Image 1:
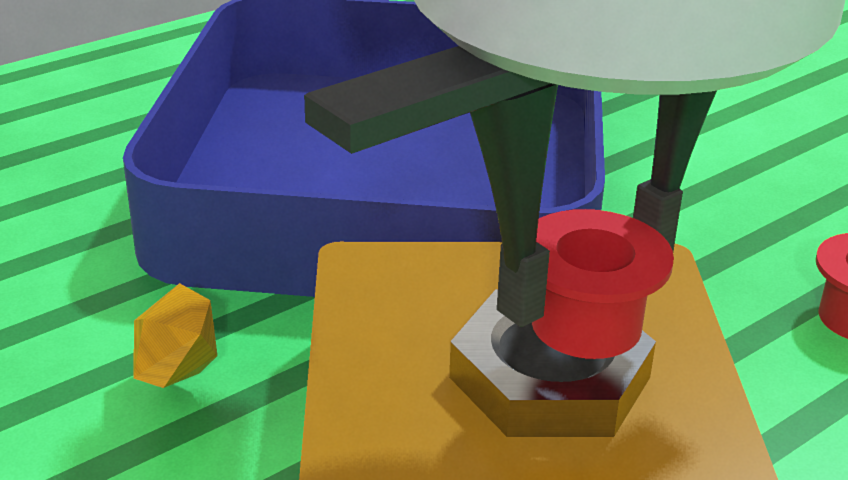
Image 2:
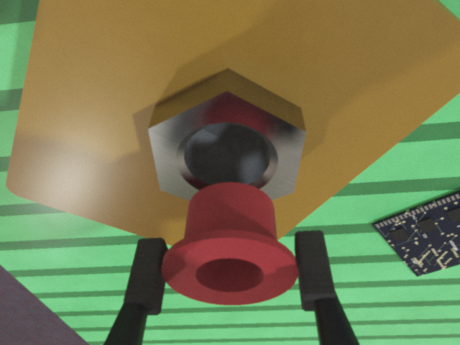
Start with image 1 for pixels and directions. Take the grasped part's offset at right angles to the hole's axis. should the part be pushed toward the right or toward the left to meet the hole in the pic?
toward the left
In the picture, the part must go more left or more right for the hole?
More left
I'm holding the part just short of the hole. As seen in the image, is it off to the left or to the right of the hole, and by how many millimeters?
To the right, 6.9 mm
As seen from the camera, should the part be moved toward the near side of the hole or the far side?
far
